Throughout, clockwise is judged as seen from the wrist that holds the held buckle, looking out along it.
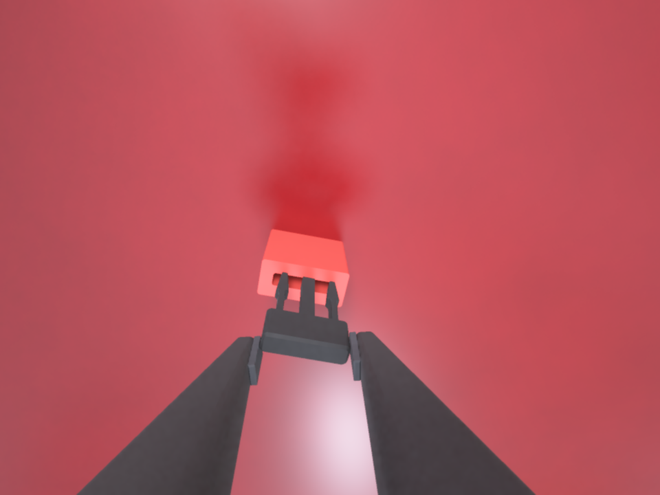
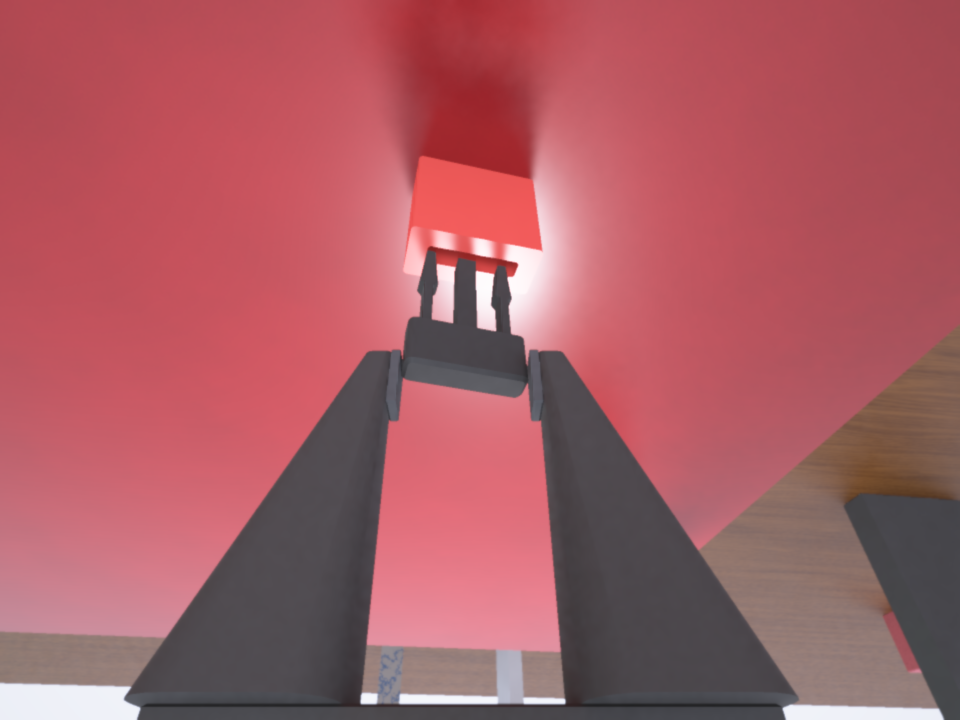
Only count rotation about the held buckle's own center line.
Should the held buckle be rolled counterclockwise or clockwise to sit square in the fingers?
Counterclockwise
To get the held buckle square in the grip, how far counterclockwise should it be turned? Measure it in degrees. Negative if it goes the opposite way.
15
